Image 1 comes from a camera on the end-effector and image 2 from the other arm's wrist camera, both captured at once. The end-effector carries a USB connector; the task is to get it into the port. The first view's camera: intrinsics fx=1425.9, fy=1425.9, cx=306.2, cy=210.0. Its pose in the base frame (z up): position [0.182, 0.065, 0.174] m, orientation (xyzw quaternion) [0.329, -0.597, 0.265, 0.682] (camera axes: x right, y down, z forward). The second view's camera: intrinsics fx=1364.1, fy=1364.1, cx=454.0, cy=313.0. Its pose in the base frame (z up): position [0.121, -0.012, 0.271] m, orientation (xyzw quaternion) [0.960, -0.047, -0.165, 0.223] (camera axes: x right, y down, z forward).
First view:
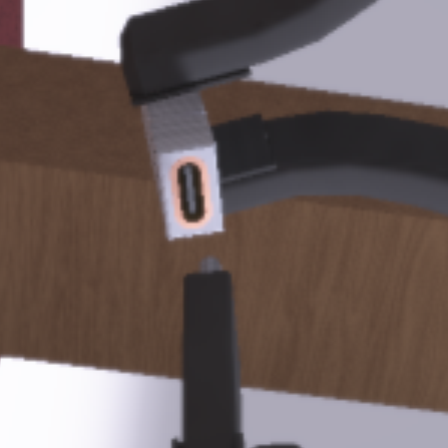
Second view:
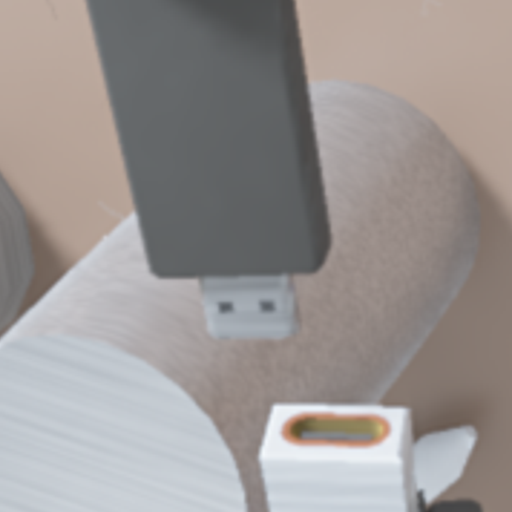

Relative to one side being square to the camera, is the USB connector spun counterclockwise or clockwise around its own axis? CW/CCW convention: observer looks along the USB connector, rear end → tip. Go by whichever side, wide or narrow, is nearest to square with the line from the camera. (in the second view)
clockwise

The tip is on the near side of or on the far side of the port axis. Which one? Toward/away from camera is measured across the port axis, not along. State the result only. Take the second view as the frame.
far side

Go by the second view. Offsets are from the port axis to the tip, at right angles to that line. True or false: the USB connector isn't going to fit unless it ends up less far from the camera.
True

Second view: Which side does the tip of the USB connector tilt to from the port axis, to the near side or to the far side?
near side

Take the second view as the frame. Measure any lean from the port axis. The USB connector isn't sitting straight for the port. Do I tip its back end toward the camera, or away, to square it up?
Toward

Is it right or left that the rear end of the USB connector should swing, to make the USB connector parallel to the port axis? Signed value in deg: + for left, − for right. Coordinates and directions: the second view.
-1
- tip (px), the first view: [211, 283]
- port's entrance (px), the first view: [191, 193]
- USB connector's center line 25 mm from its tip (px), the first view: [213, 427]
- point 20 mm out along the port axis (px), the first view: [213, 280]
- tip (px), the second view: [256, 331]
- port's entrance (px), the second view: [335, 429]
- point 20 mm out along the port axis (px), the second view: [311, 257]
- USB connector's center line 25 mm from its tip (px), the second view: [203, 61]
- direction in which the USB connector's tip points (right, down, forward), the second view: [0.09, 0.85, 0.51]
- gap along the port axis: 12 mm
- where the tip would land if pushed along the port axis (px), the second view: [274, 431]
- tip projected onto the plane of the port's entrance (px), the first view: [199, 231]
